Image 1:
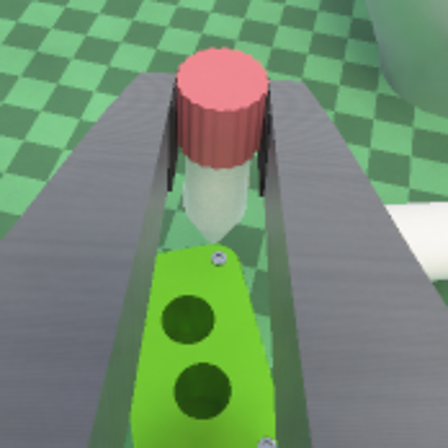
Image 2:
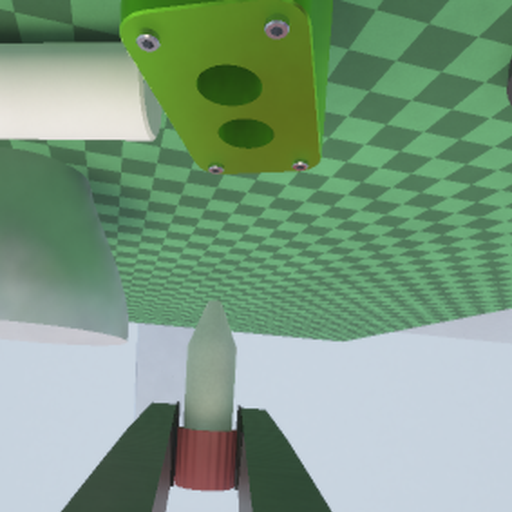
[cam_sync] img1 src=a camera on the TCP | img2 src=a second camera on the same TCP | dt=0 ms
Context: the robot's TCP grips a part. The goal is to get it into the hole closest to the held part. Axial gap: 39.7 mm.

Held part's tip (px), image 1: [213, 237]
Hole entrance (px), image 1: [188, 319]
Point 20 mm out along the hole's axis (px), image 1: [188, 276]
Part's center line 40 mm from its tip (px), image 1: [221, 97]
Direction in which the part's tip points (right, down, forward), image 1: [-0.07, 0.69, 0.72]
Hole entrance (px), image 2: [246, 134]
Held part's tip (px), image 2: [214, 301]
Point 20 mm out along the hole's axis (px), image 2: [240, 221]
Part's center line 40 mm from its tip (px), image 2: [205, 467]
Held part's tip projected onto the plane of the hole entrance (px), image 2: [225, 126]
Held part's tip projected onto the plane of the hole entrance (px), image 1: [208, 329]
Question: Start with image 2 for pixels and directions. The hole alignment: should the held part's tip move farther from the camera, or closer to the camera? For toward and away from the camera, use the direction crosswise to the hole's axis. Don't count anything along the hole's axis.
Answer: Farther
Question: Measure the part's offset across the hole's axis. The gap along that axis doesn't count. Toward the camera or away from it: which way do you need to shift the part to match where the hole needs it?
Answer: Away
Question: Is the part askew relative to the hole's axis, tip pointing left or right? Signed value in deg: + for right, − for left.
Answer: 0
